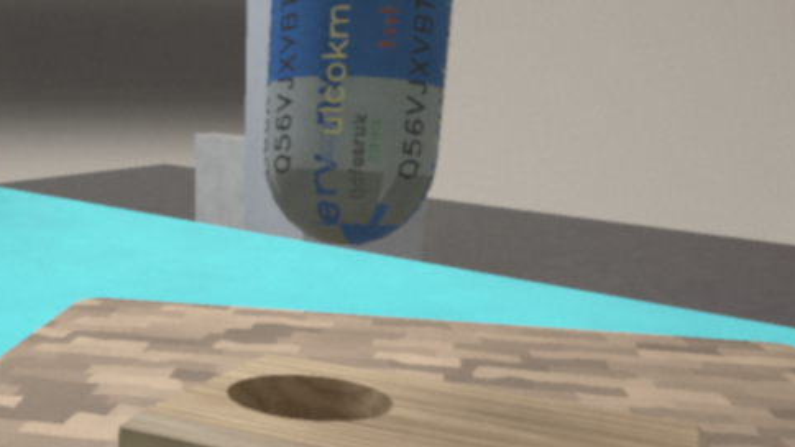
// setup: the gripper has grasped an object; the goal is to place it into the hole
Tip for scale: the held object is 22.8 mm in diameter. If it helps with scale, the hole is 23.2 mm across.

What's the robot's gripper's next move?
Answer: Swing the object's rear end 4° toward the viewer, pivoting on its tip. Shift the object 3 mm to the left and 3 mm toward the viewer. Then slide it straight in.
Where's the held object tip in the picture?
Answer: [343, 244]
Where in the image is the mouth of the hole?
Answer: [309, 396]
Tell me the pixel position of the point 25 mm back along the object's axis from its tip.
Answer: [358, 43]
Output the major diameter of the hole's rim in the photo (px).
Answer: 166 px
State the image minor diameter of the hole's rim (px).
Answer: 45 px
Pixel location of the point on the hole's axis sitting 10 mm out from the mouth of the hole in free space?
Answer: [315, 325]
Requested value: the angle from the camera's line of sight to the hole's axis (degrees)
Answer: 74°
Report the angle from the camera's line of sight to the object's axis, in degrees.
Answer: 88°
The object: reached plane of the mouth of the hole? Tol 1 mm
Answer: no
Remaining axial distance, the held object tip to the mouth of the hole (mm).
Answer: 21 mm
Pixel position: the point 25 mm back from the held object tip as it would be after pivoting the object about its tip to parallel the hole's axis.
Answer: [362, 41]
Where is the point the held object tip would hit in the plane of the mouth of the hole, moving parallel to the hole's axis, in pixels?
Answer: [329, 391]
